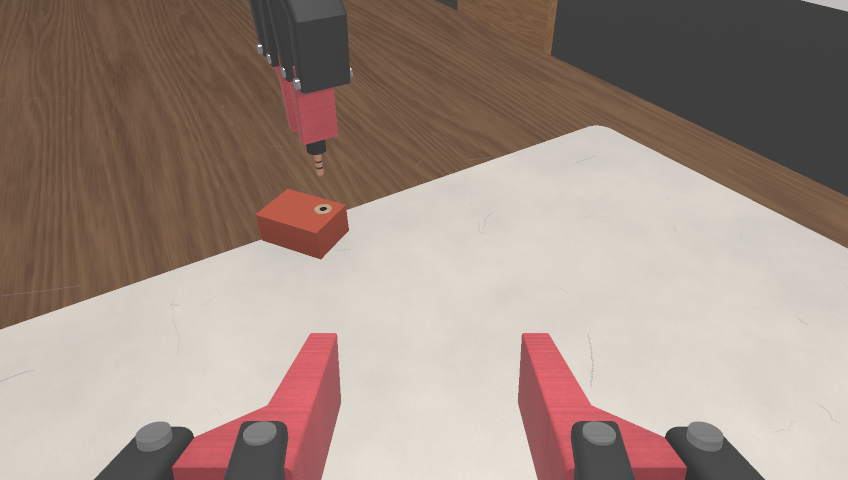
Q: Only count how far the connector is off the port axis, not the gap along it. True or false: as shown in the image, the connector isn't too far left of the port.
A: True

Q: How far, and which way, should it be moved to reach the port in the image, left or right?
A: 1 mm left

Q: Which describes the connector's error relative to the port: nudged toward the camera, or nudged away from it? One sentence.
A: It's nudged toward the camera.
